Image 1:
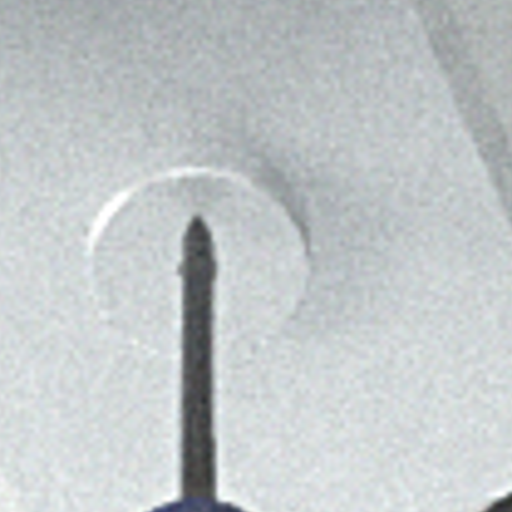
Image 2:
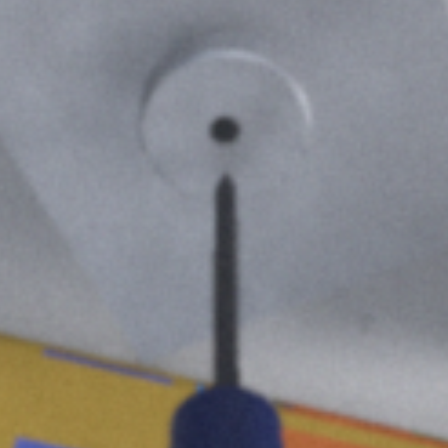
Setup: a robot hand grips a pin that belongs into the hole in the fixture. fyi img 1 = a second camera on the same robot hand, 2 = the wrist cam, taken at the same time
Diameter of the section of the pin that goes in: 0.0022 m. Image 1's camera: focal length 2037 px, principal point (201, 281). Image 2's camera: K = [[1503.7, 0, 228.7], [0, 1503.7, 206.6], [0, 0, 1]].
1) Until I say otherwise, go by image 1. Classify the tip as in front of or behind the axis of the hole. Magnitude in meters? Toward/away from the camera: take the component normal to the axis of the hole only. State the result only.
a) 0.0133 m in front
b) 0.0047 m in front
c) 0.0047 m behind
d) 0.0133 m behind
b
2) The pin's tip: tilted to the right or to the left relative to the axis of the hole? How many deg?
0°
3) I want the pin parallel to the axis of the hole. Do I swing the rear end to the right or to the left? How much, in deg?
0°
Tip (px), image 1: (197, 214)
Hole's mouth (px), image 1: (199, 269)
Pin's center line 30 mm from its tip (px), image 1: (197, 470)
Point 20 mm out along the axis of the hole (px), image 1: (199, 432)
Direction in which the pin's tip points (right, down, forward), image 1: [0.00, -0.53, 0.85]
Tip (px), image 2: (226, 173)
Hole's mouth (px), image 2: (224, 130)
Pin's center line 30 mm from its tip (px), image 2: (226, 363)
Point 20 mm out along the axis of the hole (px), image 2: (224, 245)
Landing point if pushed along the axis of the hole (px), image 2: (226, 172)
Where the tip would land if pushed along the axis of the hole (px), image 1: (197, 213)
